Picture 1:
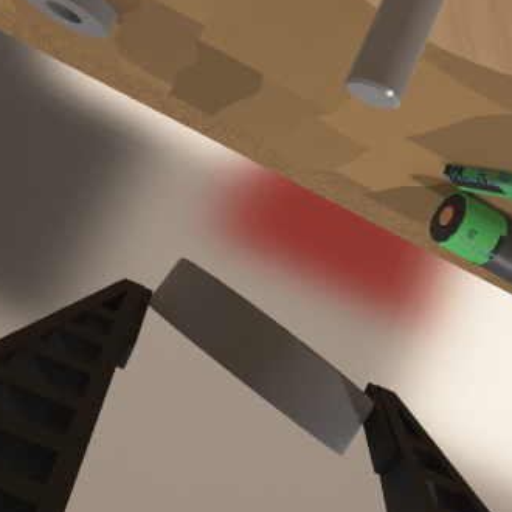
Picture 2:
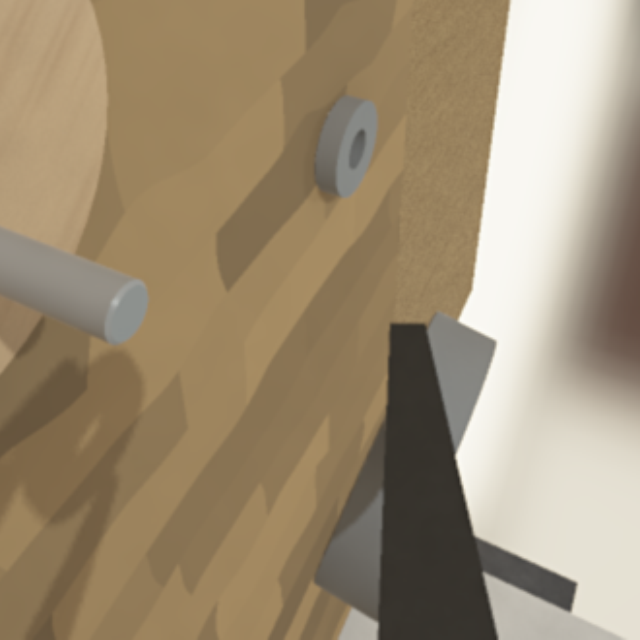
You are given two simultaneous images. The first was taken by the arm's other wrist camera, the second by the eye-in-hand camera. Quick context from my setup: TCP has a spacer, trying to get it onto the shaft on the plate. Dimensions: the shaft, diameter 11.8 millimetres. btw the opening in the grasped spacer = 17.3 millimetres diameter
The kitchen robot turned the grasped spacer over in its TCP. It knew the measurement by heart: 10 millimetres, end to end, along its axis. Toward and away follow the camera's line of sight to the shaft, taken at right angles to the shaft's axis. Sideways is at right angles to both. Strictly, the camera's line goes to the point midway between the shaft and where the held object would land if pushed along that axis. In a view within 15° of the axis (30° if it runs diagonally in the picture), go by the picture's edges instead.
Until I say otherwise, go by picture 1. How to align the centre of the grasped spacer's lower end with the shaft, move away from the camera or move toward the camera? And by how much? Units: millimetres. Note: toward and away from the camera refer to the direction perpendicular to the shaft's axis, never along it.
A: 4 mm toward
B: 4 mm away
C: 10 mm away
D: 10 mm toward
B
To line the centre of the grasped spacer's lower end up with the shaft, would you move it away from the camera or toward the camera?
Away
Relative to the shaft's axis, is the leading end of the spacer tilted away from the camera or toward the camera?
Away
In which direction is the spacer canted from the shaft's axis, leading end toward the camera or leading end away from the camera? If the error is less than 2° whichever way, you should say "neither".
Away
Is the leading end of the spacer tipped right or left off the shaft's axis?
Right
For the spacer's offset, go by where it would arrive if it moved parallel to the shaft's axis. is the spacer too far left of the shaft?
no
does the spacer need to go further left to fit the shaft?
yes
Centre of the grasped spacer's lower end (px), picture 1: (274, 329)
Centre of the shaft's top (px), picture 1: (370, 96)
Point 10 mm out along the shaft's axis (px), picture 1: (351, 140)
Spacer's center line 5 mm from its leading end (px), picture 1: (257, 353)
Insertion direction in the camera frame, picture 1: [0.42, -0.87, 0.25]
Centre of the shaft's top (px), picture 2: (130, 313)
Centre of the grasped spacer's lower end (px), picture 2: (377, 439)
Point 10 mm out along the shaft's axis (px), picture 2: (177, 333)
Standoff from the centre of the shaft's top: 48 mm
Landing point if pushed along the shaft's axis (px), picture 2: (116, 328)
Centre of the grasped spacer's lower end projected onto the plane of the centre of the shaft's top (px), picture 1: (378, 92)
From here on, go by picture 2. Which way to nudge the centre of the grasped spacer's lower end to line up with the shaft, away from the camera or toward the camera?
Away
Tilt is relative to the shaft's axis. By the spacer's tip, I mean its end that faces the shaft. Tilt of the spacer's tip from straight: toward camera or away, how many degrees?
Toward, 10°
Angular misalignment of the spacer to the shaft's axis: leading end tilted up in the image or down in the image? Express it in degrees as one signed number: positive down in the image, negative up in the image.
-6
